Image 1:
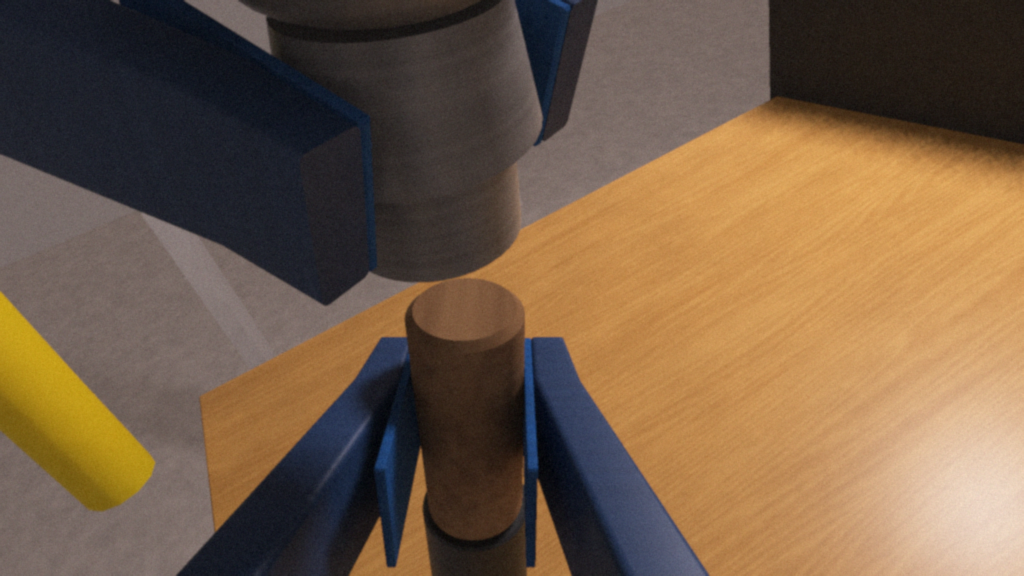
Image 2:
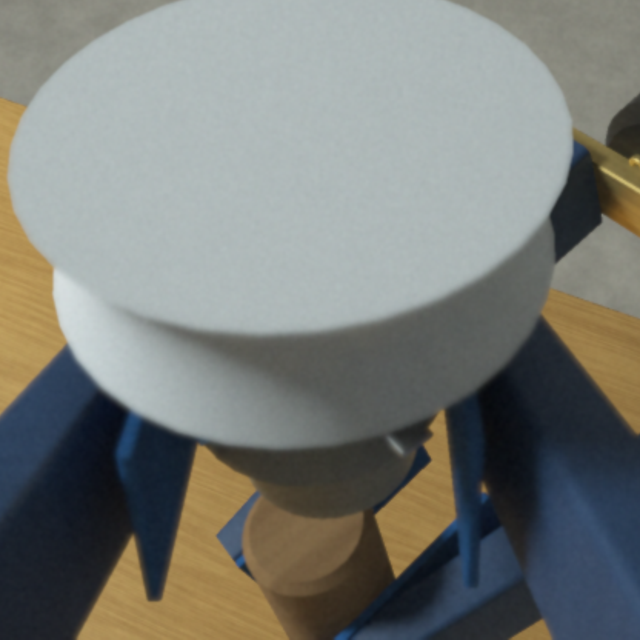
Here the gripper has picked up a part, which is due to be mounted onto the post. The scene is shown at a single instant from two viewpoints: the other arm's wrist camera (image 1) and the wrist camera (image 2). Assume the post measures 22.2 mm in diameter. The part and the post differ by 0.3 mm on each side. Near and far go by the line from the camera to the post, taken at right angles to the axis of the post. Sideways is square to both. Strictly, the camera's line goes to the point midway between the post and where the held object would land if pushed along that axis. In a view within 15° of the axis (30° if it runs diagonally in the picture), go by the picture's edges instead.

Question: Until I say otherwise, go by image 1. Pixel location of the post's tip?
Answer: [464, 307]
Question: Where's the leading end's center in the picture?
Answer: [435, 227]
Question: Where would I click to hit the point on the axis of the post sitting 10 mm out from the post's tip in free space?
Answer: [462, 261]
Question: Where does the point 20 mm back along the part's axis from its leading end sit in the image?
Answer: [411, 102]
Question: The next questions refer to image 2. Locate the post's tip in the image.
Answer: [305, 524]
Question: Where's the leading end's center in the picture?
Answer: [329, 438]
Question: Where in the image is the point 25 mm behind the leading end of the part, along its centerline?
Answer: [318, 332]
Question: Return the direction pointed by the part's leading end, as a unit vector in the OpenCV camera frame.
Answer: [0.00, 0.73, 0.68]
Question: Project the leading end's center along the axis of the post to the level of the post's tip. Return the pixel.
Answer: [354, 506]
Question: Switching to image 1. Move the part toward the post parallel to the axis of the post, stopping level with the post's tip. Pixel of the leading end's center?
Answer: [444, 334]
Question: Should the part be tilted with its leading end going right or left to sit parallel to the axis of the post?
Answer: left
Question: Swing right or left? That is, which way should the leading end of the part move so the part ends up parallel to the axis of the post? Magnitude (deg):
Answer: 5° left
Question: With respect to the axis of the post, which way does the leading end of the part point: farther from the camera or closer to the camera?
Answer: farther
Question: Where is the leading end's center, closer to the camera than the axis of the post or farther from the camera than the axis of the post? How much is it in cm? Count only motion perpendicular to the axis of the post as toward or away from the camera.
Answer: 0.74 cm closer
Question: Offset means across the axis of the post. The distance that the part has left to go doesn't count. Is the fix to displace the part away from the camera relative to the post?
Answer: Yes
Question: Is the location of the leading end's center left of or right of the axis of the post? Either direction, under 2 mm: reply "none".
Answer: left
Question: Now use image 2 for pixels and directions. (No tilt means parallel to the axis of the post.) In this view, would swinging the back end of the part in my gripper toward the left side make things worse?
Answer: No
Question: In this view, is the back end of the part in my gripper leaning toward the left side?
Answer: No
